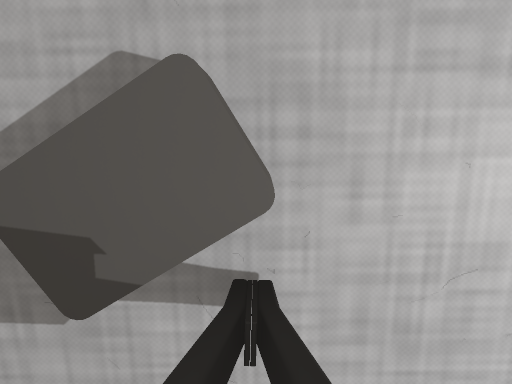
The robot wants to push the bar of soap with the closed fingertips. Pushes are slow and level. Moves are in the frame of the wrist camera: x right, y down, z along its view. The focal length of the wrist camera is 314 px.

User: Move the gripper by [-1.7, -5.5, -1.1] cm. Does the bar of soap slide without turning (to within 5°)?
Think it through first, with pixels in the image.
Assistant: The push goes from [252, 297] to [210, 173].
In the image, it goes mostly up.
The center of mass is at [138, 190]. Projected to the push's height, it's at [145, 187].
The push's line passes right of the center of mass.
Pushing up, right of the center of mass, turns it counterclockwise.
Answer: No

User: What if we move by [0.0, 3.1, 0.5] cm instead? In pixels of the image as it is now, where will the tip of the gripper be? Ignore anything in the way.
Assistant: [252, 361]

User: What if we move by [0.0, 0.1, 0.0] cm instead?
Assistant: [252, 300]

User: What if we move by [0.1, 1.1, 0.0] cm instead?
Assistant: [253, 321]

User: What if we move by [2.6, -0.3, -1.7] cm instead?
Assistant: [319, 306]
